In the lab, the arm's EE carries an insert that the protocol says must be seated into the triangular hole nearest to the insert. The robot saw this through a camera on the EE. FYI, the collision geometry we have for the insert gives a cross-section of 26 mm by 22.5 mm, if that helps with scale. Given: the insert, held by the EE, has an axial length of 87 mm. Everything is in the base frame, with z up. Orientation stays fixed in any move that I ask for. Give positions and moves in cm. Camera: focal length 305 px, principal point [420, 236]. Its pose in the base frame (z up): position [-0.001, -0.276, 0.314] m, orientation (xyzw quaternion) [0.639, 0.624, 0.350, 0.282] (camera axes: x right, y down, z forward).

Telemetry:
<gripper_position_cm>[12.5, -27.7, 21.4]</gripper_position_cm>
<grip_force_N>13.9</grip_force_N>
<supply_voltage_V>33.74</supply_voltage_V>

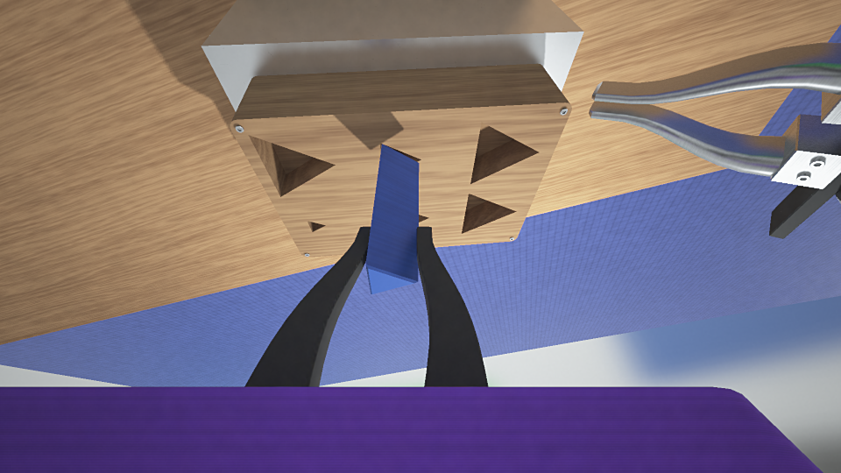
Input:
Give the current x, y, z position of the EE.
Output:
[12.5, -27.7, 21.4]
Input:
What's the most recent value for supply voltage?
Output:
33.74 V
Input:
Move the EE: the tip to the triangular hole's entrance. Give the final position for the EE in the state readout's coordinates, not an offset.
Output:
[13.6, -27.7, 20.1]
